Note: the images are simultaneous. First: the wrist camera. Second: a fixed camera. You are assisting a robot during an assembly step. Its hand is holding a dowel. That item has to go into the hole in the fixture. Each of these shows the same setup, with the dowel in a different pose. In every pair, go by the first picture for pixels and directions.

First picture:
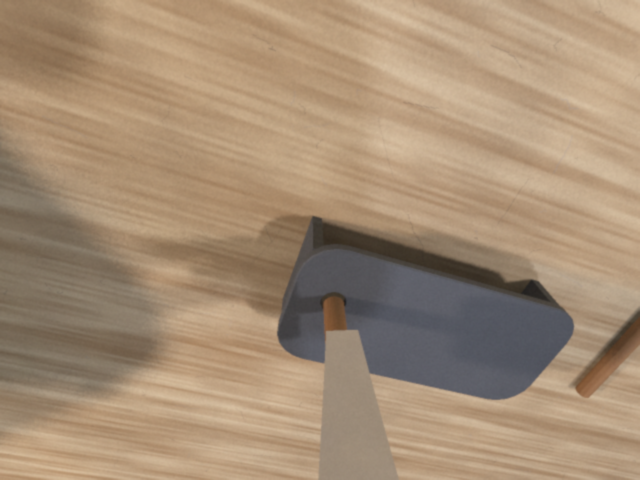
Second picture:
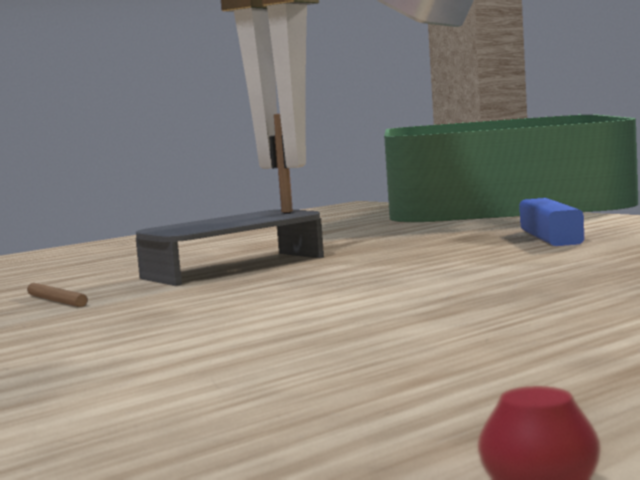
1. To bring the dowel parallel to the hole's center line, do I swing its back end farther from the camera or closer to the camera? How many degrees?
0 degrees
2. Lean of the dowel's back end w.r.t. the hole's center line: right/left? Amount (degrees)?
0 degrees
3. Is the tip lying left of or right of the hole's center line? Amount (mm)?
0 mm
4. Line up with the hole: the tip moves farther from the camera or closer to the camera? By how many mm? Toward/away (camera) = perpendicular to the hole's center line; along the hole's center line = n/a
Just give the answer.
0 mm
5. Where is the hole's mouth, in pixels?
(333, 302)
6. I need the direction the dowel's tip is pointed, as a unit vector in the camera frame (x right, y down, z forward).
[-0.03, -0.50, 0.86]

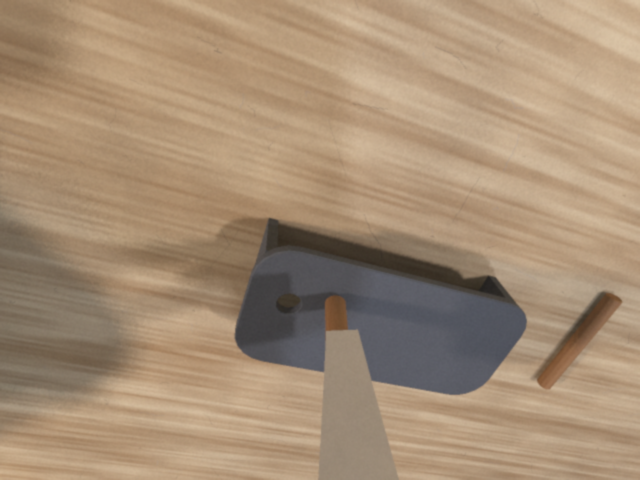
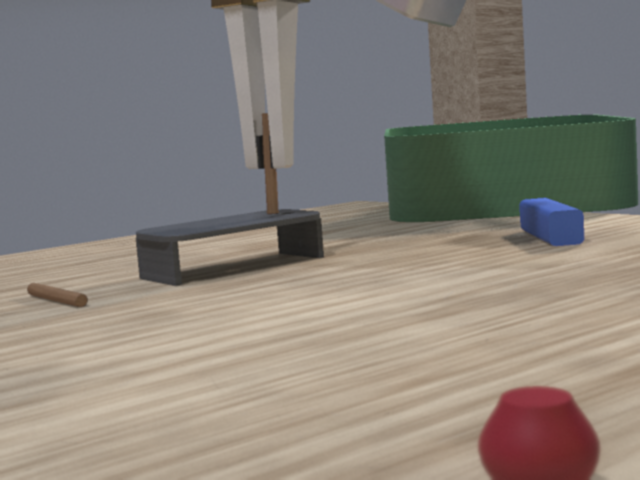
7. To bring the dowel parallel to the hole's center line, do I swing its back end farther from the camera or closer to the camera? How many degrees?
1 degree closer
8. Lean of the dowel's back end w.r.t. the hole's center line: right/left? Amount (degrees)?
4 degrees left
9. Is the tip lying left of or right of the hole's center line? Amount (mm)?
13 mm right
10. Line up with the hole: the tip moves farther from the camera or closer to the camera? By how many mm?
0 mm
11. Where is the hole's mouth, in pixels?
(289, 304)
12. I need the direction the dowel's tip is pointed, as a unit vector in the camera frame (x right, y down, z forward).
[-0.01, -0.51, 0.86]

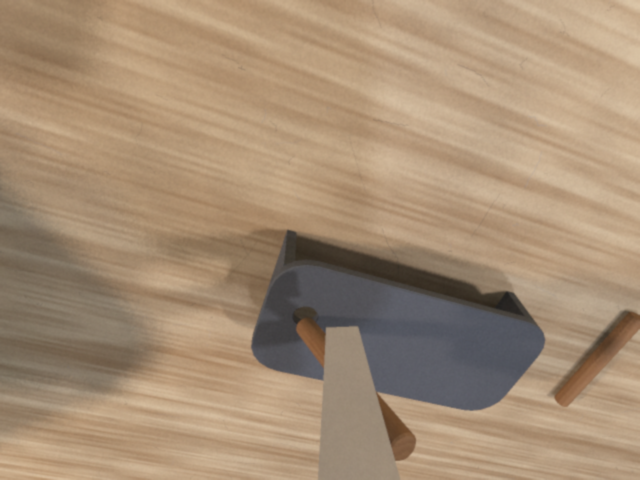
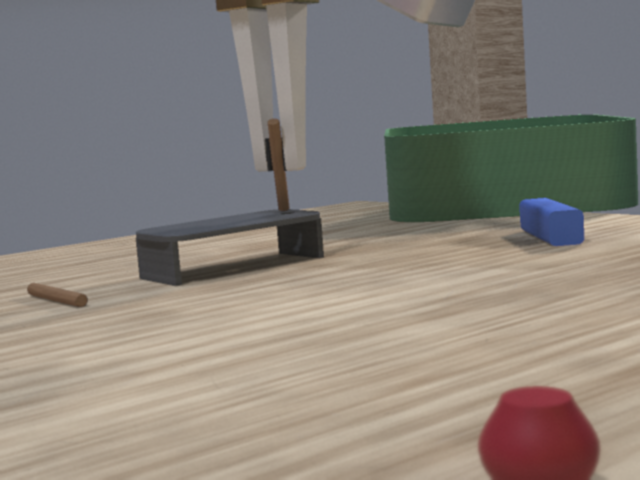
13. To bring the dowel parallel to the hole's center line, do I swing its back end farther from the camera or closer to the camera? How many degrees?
14 degrees farther
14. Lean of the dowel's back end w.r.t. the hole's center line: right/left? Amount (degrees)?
21 degrees right
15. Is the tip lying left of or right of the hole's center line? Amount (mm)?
0 mm
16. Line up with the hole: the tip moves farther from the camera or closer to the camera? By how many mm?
2 mm closer
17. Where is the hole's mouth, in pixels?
(305, 316)
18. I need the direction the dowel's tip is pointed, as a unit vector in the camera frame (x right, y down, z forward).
[-0.39, -0.26, 0.88]
